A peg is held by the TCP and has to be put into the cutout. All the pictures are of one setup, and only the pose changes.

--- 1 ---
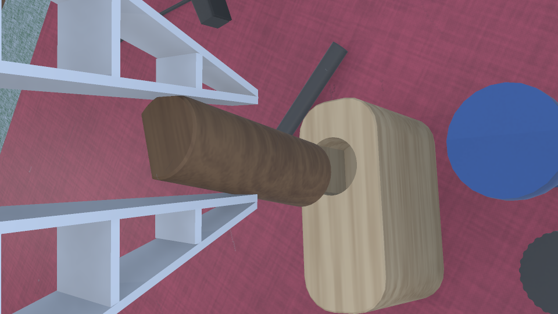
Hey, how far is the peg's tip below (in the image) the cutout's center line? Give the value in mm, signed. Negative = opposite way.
3.5
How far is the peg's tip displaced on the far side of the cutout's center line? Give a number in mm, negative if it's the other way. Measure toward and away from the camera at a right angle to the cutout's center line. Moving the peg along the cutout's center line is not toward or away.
-5.4
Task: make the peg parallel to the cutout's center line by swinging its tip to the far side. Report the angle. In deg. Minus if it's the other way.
-1
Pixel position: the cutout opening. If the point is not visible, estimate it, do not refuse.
(331, 166)

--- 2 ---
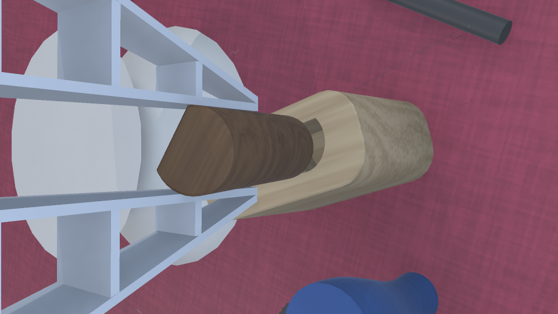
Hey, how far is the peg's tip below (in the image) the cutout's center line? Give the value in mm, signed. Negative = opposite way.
1.5
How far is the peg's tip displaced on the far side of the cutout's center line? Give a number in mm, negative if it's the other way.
-2.0
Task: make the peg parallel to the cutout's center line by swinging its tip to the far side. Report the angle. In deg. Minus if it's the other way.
-19
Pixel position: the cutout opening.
(299, 142)
